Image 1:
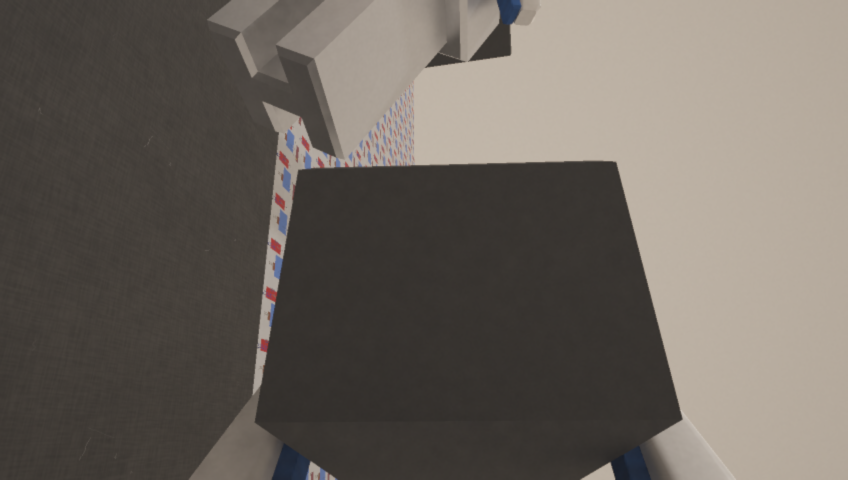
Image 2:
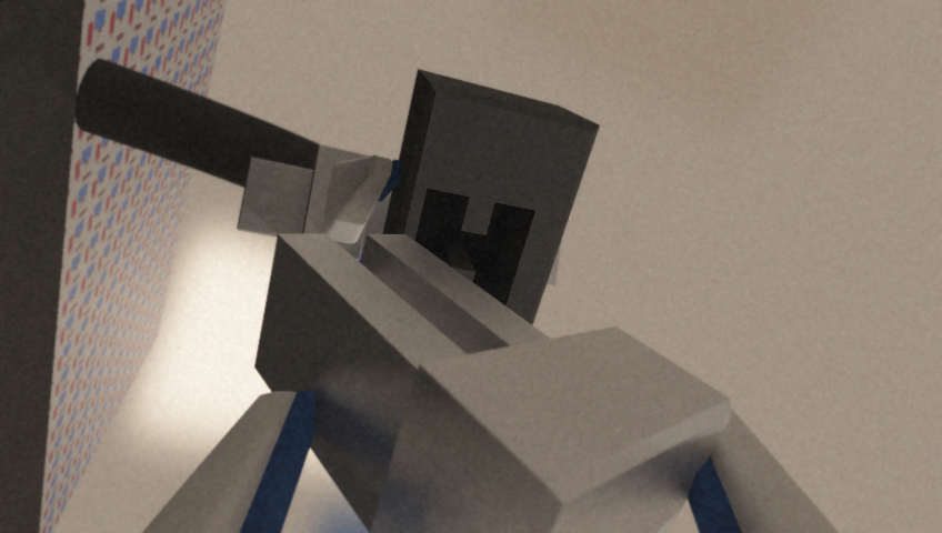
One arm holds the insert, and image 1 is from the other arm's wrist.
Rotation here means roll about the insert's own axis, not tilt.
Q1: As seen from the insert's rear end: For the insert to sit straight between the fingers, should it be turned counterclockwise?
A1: Yes
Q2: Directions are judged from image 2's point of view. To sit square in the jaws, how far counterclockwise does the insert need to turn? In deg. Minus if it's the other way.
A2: 22.3
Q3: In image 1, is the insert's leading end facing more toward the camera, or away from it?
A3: Toward
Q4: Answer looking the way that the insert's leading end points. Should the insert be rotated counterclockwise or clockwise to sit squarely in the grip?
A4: Counterclockwise
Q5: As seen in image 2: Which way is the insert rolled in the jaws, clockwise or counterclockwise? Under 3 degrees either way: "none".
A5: Clockwise
